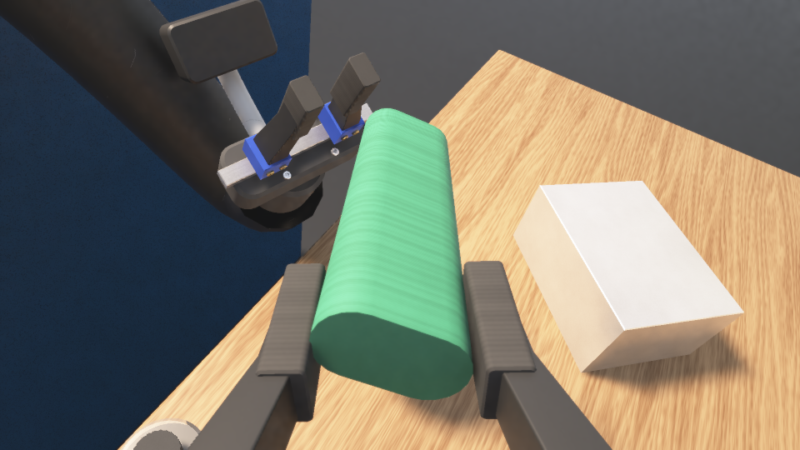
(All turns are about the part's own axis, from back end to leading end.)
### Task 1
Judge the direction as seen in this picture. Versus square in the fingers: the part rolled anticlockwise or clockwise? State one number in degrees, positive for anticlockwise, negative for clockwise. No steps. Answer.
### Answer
-23
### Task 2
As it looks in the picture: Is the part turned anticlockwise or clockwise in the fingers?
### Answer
clockwise
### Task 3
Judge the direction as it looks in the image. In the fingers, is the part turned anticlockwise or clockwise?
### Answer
clockwise
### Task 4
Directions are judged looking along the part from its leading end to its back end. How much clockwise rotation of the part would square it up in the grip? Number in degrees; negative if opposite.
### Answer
23
